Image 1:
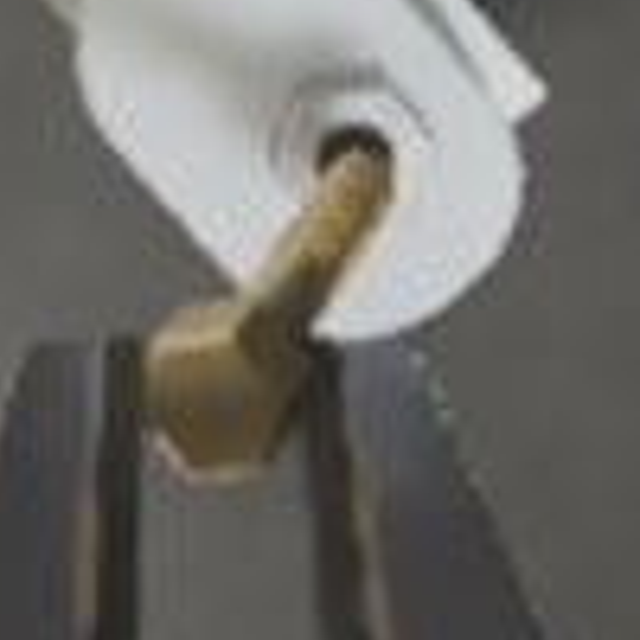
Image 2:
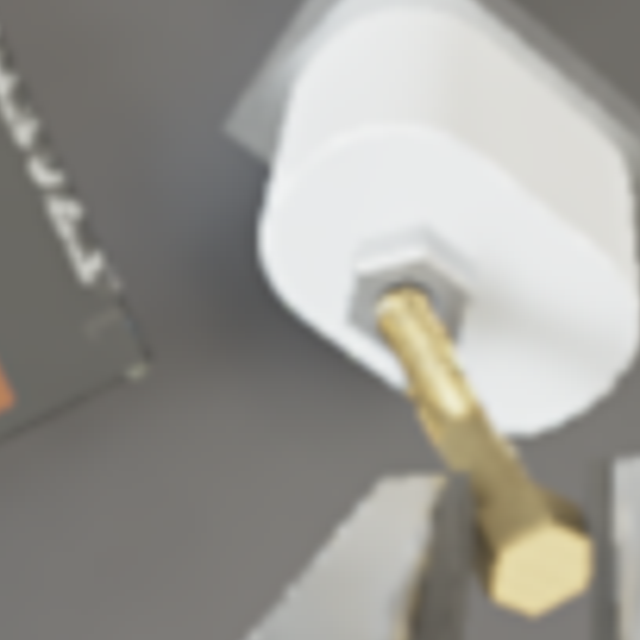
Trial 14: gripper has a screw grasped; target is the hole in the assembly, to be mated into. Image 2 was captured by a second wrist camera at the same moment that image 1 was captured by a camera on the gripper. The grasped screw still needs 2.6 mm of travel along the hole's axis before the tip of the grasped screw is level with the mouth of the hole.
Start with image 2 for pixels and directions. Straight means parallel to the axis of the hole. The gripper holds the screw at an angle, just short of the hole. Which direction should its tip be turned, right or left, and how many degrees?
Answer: Right, 20 degrees
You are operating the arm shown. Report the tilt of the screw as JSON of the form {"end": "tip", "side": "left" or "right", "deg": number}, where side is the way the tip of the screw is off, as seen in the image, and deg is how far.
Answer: {"end": "tip", "side": "left", "deg": 20}
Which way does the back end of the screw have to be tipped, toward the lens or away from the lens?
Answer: Away from the lens
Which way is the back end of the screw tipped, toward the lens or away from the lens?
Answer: Toward the lens
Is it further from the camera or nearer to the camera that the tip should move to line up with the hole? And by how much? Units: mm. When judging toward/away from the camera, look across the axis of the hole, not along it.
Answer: Further, 0.8 mm
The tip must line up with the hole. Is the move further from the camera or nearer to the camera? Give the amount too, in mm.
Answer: Further, 0.8 mm
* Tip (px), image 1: (365, 184)
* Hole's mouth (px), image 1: (355, 161)
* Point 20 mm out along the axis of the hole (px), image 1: (386, 262)
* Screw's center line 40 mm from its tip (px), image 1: (214, 400)
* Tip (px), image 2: (401, 316)
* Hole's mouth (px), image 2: (409, 308)
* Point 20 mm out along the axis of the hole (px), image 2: (397, 427)
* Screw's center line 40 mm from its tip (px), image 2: (538, 562)
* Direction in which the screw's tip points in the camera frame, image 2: [-0.29, -0.53, 0.80]
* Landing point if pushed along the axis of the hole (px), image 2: (402, 301)
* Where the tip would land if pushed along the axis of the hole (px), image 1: (361, 172)
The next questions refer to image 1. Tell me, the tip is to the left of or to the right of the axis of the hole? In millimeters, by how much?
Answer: Right, 0.2 mm
